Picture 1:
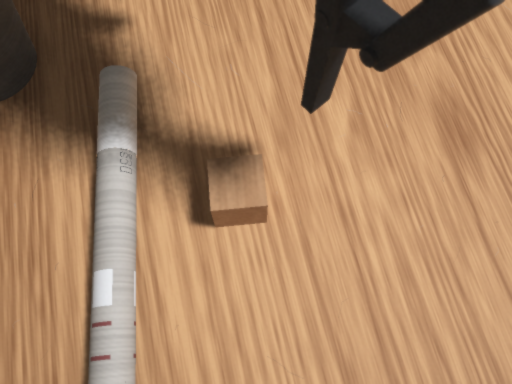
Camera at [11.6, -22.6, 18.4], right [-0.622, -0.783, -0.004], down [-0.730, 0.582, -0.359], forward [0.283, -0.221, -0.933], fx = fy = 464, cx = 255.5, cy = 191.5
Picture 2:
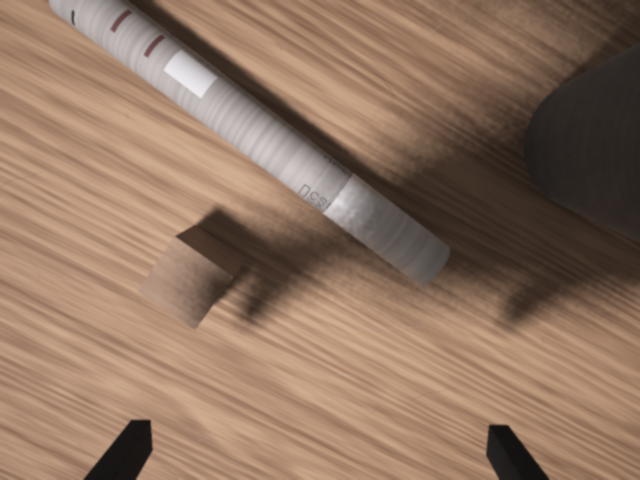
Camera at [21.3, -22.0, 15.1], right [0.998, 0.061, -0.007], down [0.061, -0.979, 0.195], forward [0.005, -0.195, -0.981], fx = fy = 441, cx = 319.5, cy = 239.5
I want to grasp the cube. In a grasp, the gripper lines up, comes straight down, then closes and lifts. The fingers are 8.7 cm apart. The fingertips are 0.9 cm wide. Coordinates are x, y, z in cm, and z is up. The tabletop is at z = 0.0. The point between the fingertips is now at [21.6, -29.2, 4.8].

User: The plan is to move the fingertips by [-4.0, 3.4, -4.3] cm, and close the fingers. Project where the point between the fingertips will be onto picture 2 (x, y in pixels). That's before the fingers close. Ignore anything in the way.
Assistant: [209, 260]

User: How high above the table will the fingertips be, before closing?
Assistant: 0.6 cm

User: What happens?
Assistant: It's held firmly, and lifts cleanly.
